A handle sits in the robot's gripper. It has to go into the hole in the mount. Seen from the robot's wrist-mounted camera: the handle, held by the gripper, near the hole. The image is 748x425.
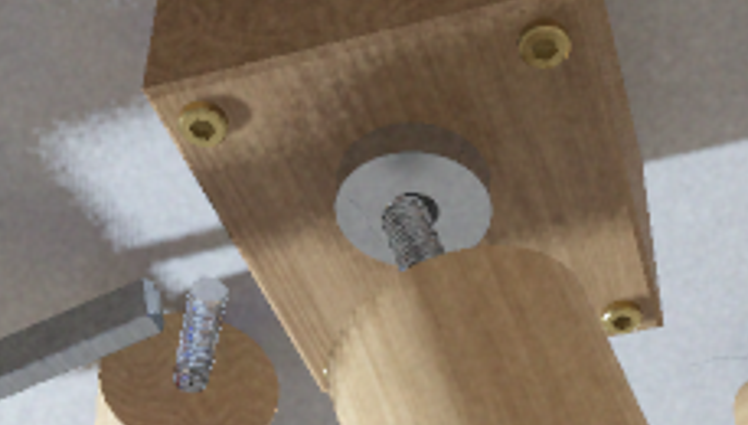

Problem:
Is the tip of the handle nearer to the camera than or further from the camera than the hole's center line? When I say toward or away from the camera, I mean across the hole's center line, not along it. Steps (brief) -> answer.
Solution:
Tip at (402, 214), hole at (413, 212)
Gap along the axis ≈ 5.4 mm
Pushed straight in, it lands at (403, 183)
Its miss has a component of 28.4 px nearer to the camera
Scale that way ≈ 5.99 px/mm
Offset = 28.4 / 5.99 = 4.7 mm
=> Nearer

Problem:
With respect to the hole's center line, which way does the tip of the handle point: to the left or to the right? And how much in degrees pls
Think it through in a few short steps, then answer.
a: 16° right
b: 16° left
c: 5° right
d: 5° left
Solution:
Tip at (402, 214)
30 mm back along its center line: (478, 392)
If it were straight, that would be at (401, 410)
The difference has a component of 77.1 px to the right
At about 9.22 px/mm, that's 77.1 / 9.22 = 8.4 mm
Its rear end leans asin(8.4 / 30) = 16° that way, so its tip points to the left
=> b

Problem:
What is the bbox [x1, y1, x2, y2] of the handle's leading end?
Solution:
[379, 195, 425, 233]

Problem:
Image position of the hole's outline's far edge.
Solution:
(413, 231)

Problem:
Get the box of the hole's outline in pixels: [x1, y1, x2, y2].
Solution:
[387, 193, 439, 230]

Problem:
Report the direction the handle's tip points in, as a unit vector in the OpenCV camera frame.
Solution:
[-0.32, -0.76, 0.56]

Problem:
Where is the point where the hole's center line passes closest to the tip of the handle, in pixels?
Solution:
(413, 243)
